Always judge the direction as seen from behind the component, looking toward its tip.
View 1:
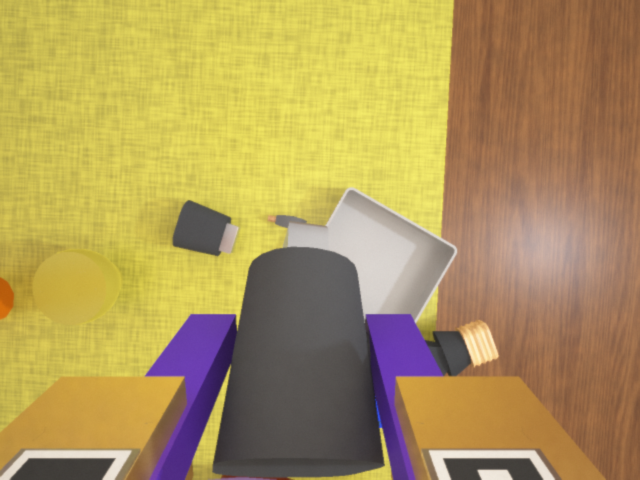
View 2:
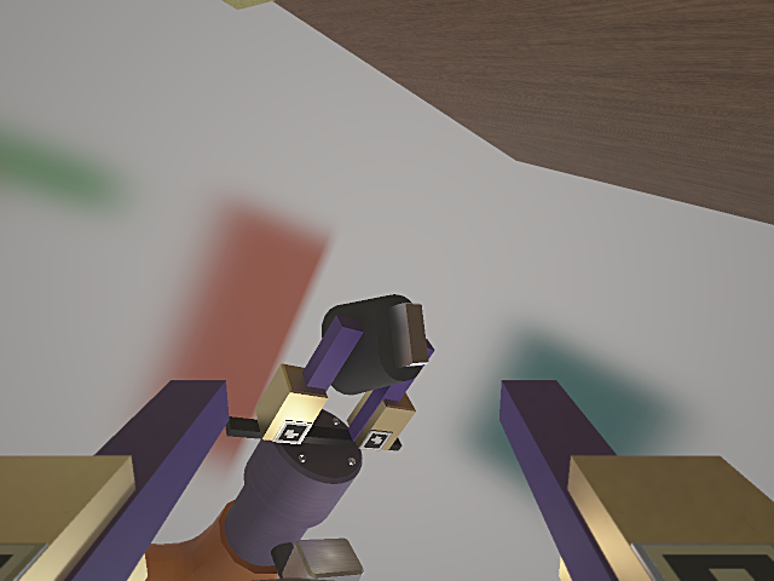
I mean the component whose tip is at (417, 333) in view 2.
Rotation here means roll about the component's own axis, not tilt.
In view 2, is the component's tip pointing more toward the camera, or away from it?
Toward
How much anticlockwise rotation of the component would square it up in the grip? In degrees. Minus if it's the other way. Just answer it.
12.7
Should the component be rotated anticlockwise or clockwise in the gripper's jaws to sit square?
Anticlockwise
